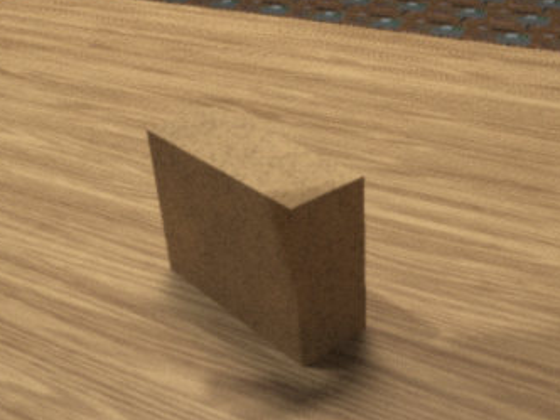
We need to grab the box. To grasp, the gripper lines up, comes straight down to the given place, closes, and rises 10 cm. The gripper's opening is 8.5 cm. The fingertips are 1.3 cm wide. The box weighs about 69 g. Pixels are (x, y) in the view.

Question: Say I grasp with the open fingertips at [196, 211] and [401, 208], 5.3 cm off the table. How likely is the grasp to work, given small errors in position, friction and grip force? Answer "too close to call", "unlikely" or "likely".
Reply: too close to call
